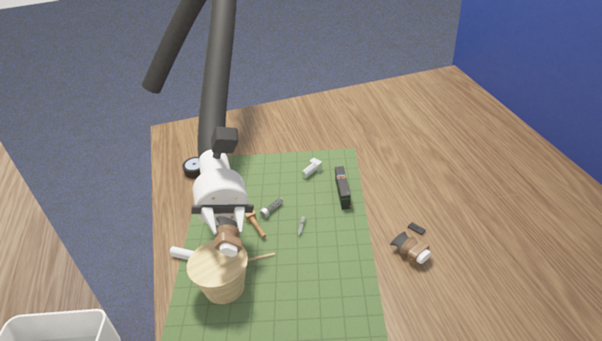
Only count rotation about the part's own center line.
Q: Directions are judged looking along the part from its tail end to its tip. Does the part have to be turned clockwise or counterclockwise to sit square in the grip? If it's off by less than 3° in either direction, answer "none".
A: clockwise
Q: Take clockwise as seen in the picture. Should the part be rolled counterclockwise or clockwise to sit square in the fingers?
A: counterclockwise
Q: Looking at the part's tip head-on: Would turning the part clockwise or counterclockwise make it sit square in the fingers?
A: counterclockwise
